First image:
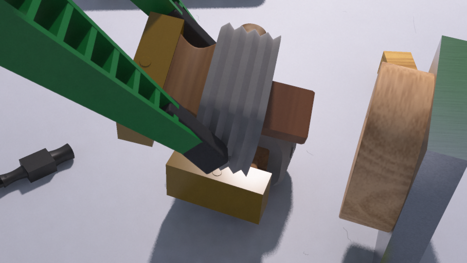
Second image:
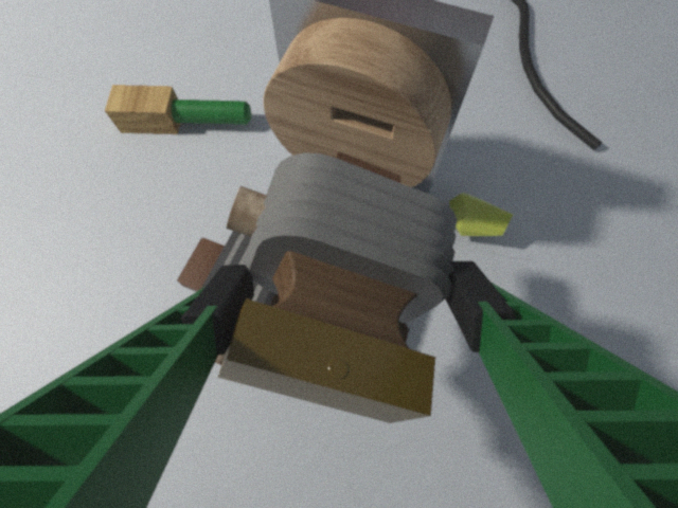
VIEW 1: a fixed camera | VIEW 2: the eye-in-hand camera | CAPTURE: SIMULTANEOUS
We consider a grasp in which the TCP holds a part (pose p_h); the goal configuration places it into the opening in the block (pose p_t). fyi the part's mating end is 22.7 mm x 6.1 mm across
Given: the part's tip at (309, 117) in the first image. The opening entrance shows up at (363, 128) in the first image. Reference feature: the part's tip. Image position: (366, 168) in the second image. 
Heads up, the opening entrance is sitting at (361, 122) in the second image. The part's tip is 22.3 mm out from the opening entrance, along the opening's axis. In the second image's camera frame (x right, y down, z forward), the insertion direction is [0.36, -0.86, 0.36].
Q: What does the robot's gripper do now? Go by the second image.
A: Swing the part's rear end 8 degrees left and 9 degrees away from the camera, pivoting on its tip. Turn it 17 degrees counterclockwise, as seen from its rear end. Move the part 8.1 mm left and 8.1 mm away from the camera. Then push it straight in.
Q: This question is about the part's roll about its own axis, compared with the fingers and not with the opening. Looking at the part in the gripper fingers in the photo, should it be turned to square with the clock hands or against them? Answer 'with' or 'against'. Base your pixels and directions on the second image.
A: against
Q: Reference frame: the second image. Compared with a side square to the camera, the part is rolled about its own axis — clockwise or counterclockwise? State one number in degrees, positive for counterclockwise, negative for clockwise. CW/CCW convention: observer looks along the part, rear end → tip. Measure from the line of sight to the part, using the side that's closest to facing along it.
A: -15
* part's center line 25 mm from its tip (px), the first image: (250, 103)
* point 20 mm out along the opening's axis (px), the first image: (317, 116)
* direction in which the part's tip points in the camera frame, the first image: [0.97, 0.24, 0.02]
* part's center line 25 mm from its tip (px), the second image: (353, 231)
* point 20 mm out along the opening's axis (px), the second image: (342, 165)
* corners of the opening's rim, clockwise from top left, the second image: (332, 107), (393, 125), (390, 137), (332, 119)
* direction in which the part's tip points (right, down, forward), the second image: [0.19, -0.85, 0.49]
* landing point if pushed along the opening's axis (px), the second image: (388, 118)
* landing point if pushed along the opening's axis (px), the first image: (363, 132)
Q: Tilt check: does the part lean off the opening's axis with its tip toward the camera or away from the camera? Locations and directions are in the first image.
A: away
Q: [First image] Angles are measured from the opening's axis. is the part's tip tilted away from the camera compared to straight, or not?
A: yes
